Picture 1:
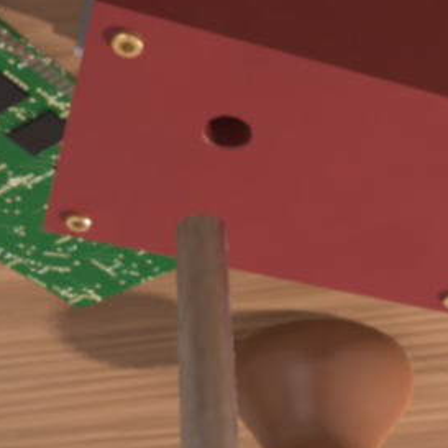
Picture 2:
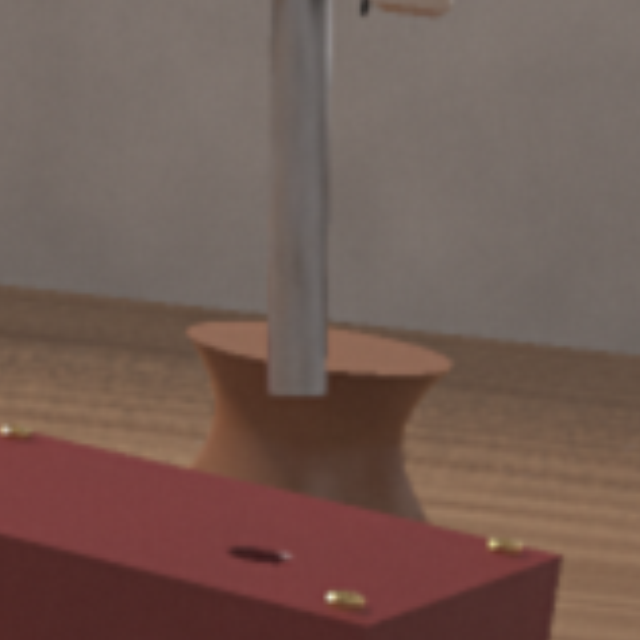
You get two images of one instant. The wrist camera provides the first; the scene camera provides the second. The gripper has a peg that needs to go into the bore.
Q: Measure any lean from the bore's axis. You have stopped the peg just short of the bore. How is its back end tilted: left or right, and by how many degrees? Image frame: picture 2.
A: Left, 7°
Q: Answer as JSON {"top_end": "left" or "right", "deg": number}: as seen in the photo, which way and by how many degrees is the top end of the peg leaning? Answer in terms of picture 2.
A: {"top_end": "left", "deg": 7}
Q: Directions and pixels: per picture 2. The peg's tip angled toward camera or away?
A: toward
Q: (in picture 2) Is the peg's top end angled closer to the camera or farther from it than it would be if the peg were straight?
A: It's angled farther from the camera.
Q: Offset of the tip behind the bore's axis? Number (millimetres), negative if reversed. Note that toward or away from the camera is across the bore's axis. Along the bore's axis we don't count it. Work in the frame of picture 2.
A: -2.8
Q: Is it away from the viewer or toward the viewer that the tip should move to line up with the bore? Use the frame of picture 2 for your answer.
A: Away
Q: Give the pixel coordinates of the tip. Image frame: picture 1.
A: [200, 228]
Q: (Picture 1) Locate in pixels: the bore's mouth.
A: [227, 133]
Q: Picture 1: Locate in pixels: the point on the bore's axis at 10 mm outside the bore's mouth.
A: [222, 184]
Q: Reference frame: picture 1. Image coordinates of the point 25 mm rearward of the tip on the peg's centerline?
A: [207, 397]
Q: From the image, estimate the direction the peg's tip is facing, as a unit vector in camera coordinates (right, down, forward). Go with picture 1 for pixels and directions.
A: [-0.12, -0.79, 0.60]
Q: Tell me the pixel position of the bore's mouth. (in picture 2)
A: [260, 554]
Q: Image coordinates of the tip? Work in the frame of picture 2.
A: [296, 391]
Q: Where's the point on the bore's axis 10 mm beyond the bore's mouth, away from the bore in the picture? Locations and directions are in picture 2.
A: [271, 470]
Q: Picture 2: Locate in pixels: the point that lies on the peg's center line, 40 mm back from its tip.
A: [301, 30]
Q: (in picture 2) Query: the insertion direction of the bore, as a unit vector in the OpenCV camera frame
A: [-0.12, 0.96, 0.25]
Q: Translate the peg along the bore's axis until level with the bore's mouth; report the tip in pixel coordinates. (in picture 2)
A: [274, 562]
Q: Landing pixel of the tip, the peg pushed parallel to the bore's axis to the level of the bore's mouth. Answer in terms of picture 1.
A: [212, 121]
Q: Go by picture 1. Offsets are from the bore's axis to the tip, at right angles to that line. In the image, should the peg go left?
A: No
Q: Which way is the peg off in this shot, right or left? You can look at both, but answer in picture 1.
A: It's off to the left.
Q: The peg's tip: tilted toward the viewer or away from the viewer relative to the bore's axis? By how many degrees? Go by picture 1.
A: 0 deg
